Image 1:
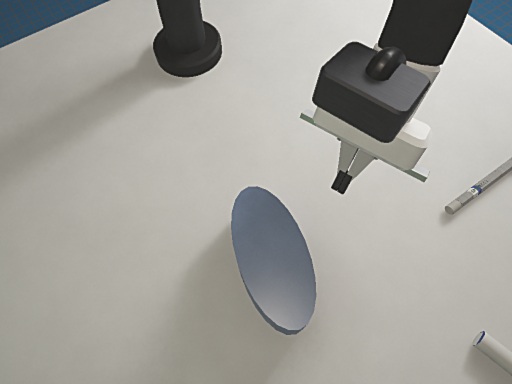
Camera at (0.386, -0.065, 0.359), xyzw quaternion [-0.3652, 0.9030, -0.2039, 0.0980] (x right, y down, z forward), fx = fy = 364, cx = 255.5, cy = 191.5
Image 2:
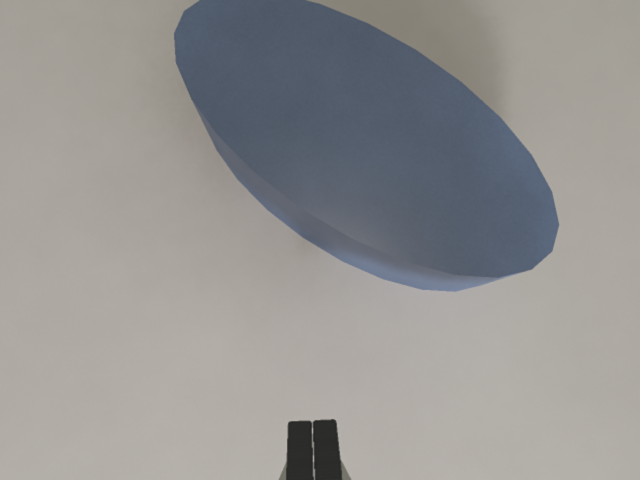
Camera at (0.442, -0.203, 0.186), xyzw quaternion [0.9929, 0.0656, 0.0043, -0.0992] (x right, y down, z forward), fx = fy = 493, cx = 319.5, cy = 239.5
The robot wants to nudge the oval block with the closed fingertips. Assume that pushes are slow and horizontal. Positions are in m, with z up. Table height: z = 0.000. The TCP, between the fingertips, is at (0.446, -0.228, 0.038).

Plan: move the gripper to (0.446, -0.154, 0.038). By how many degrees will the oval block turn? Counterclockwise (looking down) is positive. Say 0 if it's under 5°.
0

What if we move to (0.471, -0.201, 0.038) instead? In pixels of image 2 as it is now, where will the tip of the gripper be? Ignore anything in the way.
(407, 344)
